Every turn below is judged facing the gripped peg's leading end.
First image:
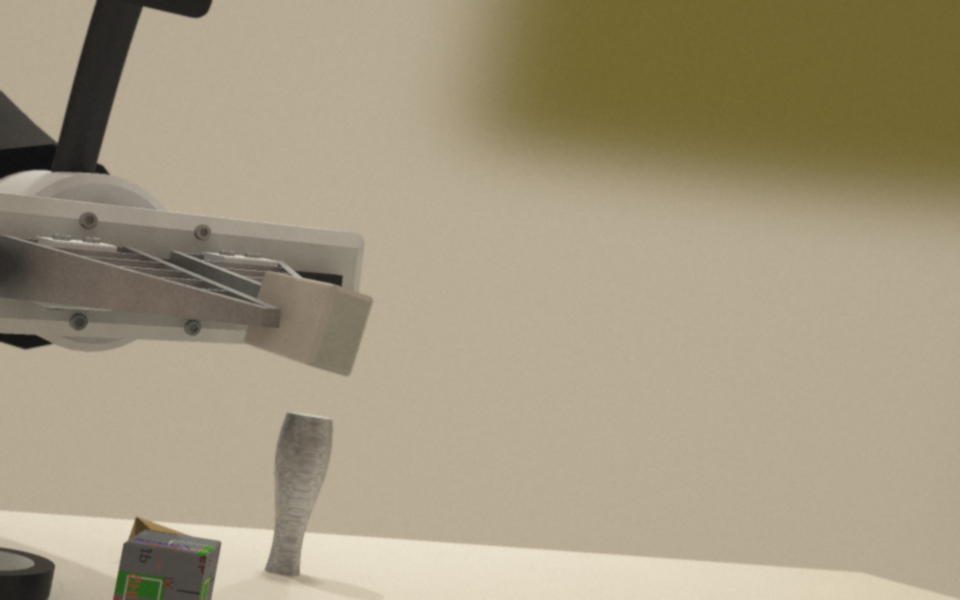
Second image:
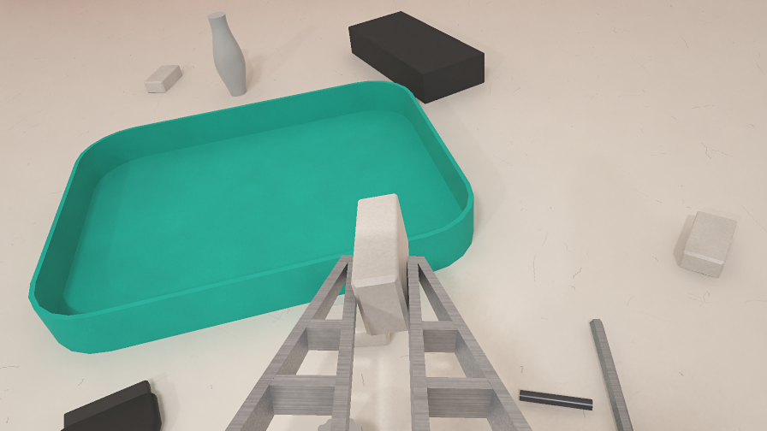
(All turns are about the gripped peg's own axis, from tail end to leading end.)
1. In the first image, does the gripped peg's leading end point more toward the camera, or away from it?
Toward
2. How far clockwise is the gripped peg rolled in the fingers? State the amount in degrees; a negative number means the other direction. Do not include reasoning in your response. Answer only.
+13
